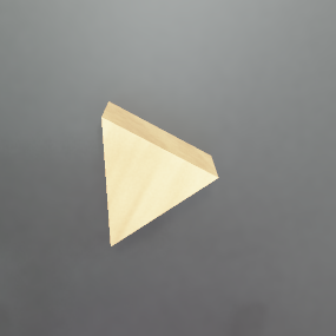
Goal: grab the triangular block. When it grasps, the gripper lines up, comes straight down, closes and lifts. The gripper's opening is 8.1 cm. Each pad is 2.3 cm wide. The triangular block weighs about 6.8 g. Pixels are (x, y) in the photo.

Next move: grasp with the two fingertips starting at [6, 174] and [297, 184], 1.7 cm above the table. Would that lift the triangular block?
Yes
